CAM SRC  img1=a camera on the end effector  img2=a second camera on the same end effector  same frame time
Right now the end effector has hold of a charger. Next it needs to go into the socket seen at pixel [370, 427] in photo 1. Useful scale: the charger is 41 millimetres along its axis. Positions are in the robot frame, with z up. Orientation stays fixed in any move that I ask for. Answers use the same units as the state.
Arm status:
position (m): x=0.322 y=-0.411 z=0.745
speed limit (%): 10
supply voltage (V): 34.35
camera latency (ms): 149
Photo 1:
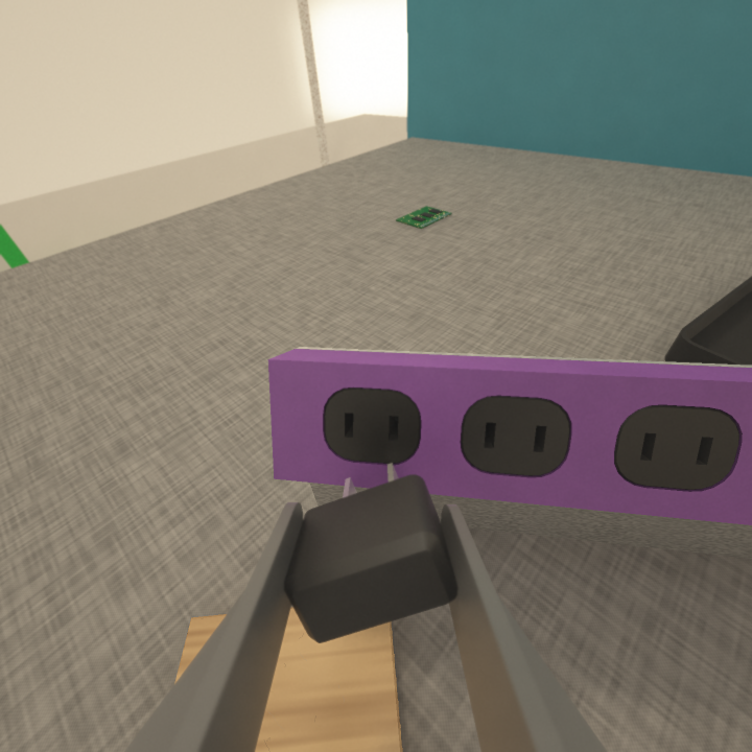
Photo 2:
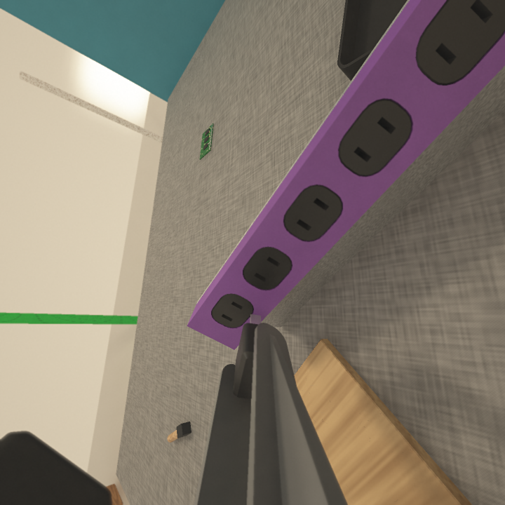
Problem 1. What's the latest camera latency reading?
149 ms
